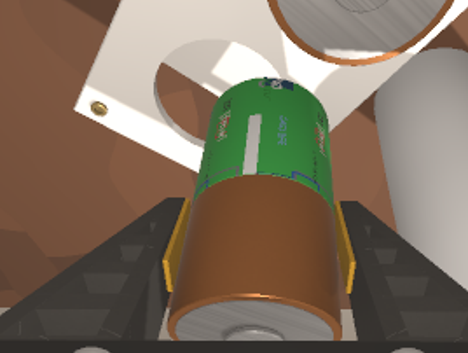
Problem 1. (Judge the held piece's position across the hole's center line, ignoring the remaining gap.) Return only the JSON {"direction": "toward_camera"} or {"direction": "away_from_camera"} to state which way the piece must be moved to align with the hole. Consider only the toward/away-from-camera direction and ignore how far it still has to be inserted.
{"direction": "toward_camera"}

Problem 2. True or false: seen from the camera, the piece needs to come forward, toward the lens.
True

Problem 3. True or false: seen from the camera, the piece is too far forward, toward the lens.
False

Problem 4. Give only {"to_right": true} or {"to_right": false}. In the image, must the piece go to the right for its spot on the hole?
{"to_right": false}

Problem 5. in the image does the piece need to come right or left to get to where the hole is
left

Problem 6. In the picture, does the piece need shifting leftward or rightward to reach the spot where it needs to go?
It needs shifting leftward.
